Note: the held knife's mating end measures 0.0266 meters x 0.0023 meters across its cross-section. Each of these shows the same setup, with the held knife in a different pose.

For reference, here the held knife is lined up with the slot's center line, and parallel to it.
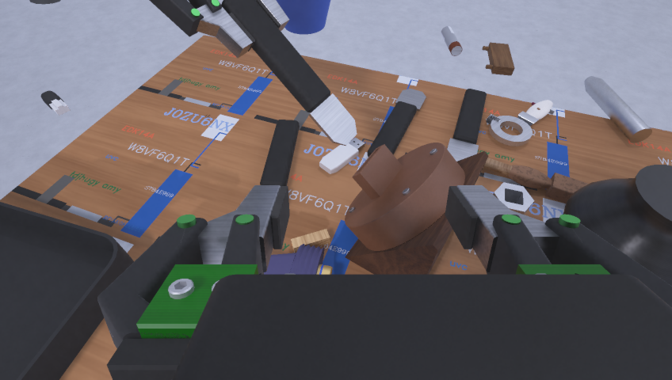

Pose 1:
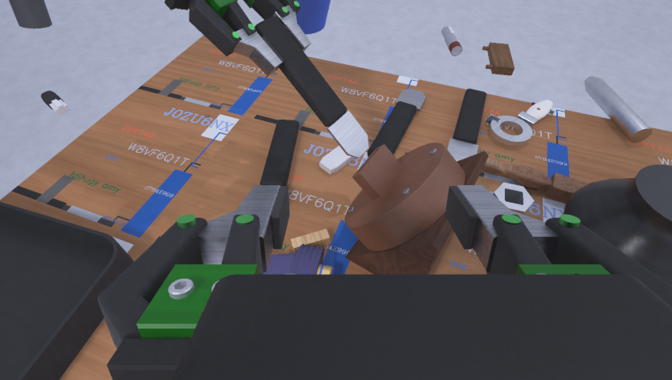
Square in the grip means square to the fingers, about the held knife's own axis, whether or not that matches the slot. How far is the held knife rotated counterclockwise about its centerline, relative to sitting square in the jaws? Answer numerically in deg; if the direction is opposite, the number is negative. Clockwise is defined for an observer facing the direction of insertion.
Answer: -6.3
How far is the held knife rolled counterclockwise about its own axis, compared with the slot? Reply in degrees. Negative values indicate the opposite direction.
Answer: 0.0

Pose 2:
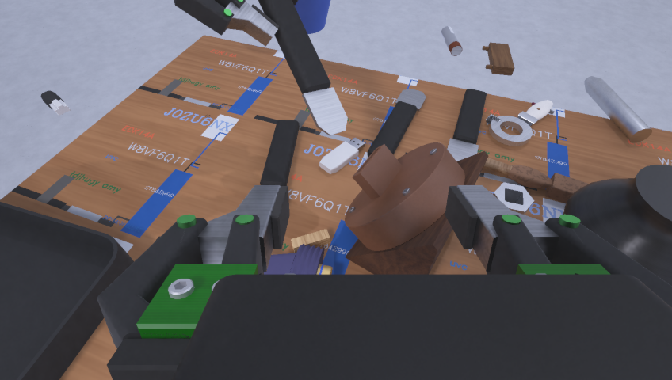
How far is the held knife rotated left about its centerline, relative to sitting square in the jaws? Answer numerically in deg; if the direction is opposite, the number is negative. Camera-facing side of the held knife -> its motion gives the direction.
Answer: -0.9
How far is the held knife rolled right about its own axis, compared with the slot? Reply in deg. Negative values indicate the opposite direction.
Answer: +1.5

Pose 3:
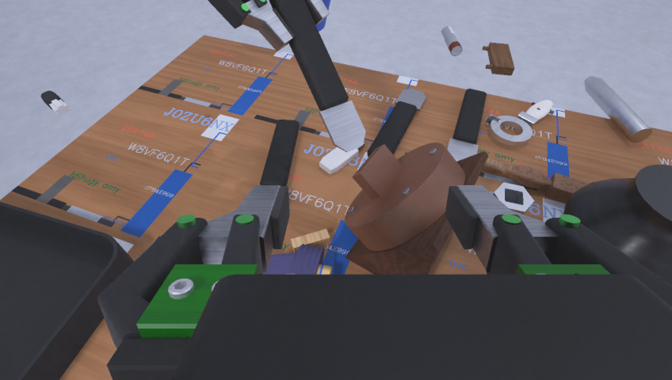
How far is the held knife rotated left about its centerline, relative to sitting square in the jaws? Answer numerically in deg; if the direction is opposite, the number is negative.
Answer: +10.1
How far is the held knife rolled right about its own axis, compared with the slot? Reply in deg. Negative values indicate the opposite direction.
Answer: -9.7

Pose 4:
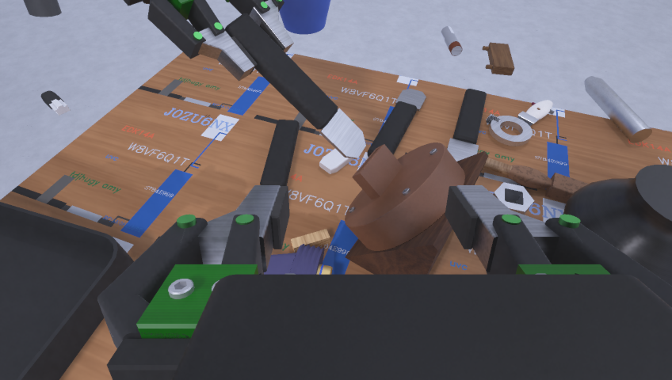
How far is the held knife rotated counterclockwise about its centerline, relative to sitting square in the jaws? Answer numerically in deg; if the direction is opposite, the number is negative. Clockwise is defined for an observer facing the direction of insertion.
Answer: 0.0
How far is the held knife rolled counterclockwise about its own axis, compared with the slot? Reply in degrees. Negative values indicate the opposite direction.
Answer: +2.2

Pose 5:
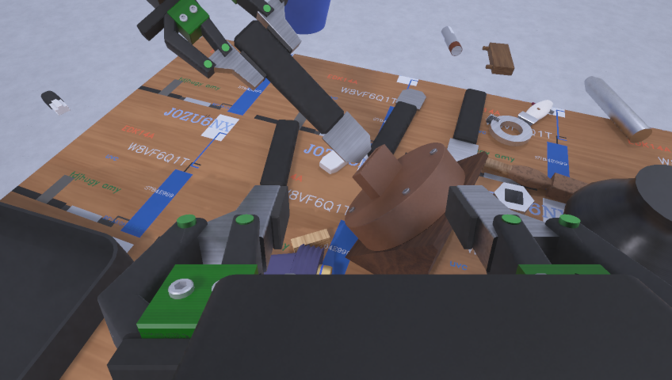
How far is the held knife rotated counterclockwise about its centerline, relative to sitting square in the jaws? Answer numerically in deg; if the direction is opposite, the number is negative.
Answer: 0.0
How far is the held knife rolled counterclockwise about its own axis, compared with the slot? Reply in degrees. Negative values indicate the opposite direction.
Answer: -22.2
